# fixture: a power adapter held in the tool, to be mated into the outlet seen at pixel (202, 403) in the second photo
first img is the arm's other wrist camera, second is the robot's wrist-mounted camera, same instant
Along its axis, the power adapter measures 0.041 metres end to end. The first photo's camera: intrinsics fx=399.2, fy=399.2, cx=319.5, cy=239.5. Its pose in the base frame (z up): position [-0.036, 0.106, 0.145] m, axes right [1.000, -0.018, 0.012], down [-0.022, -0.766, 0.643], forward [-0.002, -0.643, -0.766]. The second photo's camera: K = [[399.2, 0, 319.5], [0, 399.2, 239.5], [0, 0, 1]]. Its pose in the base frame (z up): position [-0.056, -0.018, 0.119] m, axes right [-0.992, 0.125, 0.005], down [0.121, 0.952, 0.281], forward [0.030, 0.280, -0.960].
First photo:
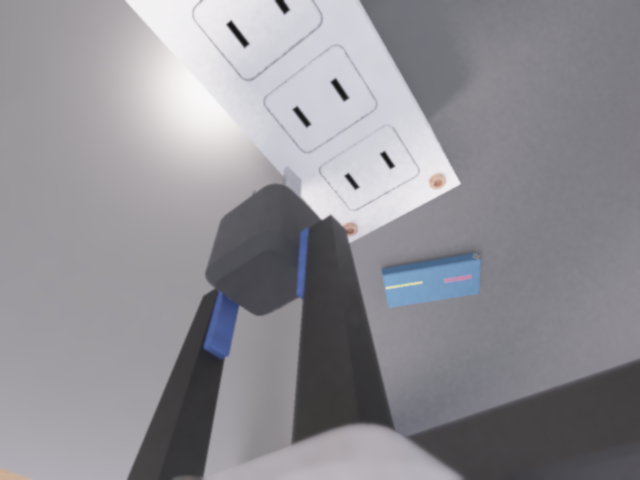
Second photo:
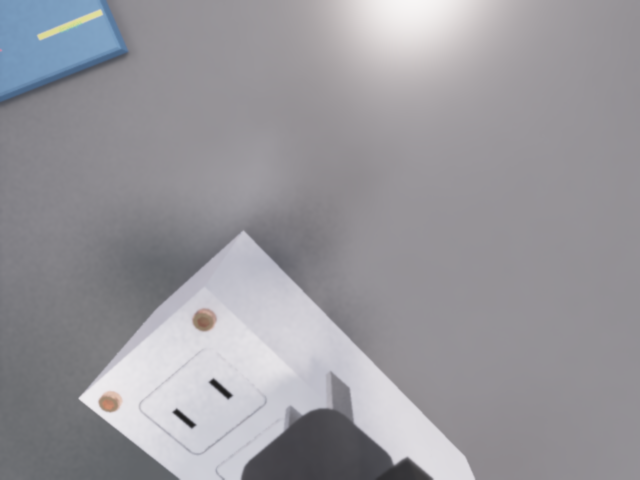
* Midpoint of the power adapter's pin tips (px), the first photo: [277, 185]
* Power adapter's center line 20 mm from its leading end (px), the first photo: [271, 226]
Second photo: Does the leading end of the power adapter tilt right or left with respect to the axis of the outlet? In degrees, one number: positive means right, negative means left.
0
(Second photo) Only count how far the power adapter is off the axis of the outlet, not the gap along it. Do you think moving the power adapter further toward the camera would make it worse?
Yes
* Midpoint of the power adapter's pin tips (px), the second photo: [317, 397]
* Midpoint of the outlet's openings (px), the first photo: [369, 171]
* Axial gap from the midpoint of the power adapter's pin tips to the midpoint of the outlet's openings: 4.4 mm
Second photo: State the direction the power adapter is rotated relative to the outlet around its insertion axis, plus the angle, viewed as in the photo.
counterclockwise, 3°
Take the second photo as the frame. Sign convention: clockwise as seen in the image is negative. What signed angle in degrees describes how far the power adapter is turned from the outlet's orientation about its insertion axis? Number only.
3
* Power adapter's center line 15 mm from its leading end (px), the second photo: [317, 448]
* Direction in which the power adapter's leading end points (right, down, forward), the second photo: [0.00, -0.28, 0.96]
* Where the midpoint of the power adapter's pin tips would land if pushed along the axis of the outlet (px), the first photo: [278, 177]
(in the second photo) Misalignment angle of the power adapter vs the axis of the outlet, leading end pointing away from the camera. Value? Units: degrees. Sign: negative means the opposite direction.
0
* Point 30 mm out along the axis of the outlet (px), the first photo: [382, 232]
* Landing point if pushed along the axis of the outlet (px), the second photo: [317, 385]
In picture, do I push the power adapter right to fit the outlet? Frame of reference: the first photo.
Yes
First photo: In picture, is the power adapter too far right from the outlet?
No
